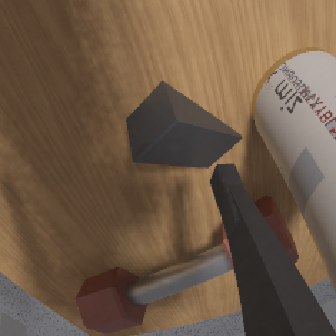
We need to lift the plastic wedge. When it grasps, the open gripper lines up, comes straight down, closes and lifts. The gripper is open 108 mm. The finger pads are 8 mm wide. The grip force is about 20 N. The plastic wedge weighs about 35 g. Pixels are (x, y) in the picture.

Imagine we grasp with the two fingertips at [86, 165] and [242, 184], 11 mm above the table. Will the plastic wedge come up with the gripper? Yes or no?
No
